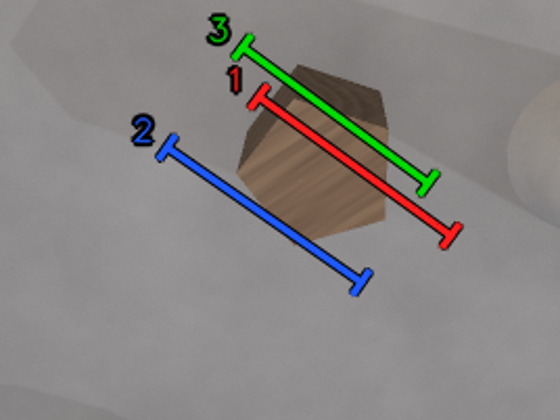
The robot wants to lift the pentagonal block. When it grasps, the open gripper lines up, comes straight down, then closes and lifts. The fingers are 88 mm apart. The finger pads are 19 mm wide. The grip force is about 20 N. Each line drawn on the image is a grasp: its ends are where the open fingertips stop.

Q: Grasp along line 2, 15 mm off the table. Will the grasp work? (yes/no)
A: no
